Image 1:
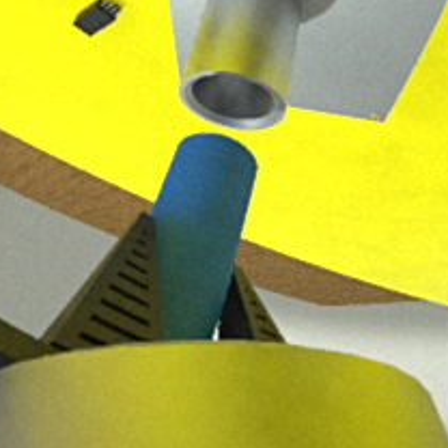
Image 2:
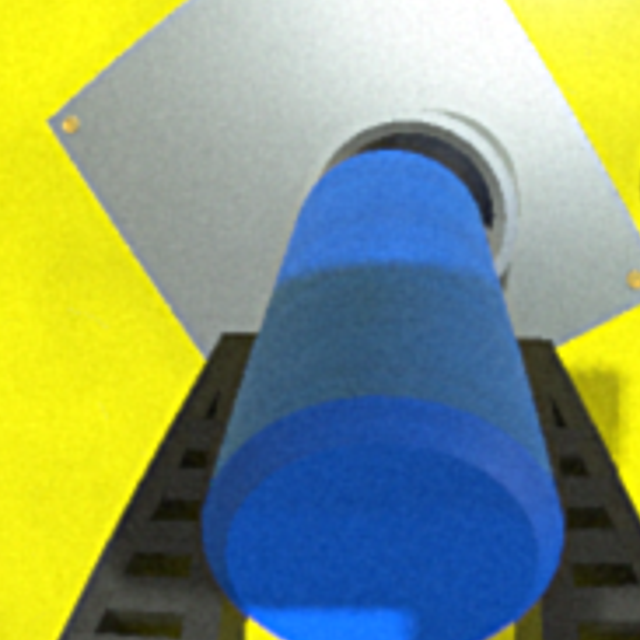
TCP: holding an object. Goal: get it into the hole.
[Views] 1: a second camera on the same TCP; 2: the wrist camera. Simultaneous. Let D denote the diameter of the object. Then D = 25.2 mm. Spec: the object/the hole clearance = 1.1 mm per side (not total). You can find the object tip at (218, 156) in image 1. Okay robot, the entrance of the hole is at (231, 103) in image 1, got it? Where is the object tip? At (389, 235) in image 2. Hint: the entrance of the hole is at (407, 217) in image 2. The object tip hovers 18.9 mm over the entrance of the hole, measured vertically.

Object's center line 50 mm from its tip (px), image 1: (167, 309)
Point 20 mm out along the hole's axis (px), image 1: (217, 159)
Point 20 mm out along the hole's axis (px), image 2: (386, 237)
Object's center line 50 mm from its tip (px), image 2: (384, 454)
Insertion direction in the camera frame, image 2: [0.16, -0.43, 0.89]
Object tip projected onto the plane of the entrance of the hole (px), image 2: (408, 217)
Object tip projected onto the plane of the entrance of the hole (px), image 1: (231, 103)
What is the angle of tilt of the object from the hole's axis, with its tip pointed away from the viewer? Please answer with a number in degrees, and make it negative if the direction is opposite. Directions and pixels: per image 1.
13.8
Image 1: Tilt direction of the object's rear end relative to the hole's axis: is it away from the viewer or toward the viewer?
Toward
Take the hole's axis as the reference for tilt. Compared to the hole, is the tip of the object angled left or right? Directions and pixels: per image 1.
Right.
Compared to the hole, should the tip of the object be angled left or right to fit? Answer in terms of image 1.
Left.
